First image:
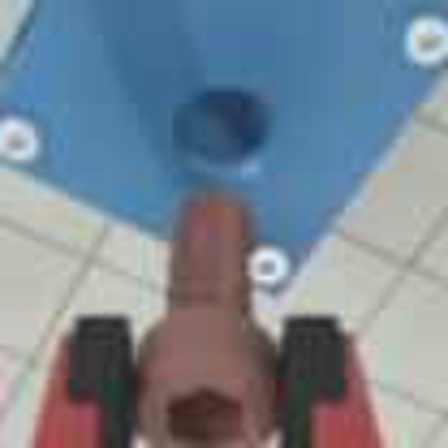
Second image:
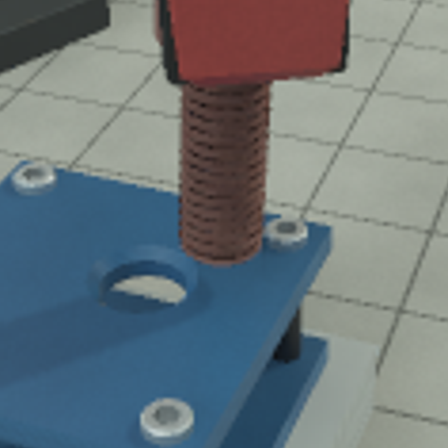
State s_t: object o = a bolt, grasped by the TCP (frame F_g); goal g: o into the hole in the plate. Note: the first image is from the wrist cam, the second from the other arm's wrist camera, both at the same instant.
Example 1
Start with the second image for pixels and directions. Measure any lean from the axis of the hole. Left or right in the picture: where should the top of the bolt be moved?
Left
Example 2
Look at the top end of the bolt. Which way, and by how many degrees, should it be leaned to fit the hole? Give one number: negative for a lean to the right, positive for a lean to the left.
+3°
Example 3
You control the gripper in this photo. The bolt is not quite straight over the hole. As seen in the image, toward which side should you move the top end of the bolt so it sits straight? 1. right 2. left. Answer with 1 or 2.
2
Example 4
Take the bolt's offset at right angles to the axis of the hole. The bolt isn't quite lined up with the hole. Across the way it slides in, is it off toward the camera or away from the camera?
toward
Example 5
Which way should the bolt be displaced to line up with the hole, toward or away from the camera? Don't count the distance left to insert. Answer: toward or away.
away
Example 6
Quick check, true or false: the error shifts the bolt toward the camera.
True
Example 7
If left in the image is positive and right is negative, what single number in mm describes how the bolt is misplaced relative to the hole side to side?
-11.5 mm
